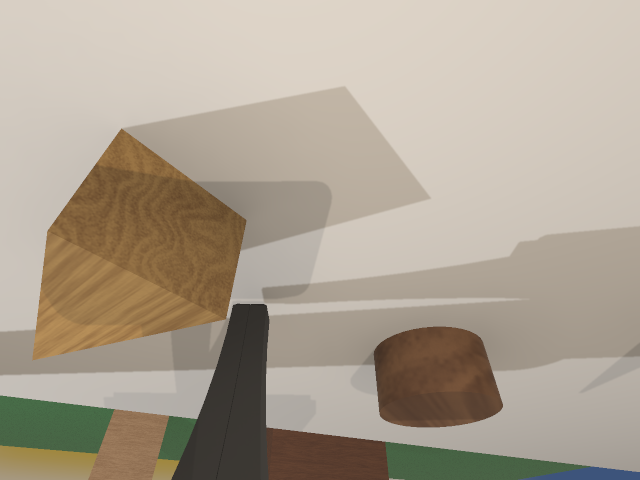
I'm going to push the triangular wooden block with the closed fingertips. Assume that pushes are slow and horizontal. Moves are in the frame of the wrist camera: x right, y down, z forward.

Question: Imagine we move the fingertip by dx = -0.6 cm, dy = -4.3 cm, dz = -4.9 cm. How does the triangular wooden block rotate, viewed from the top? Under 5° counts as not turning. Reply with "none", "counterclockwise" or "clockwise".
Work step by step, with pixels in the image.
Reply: The push goes from [252, 310] to [189, 172].
In the image, it goes mostly up.
The center of mass is at [127, 259]. Projected to the push's height, it's at [142, 228].
The push's line passes right of the center of mass.
Pushing up, right of the center of mass, turns it counterclockwise.
Answer: counterclockwise

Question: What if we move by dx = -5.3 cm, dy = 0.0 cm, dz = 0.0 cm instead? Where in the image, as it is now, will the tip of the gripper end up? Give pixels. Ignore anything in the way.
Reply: [113, 310]
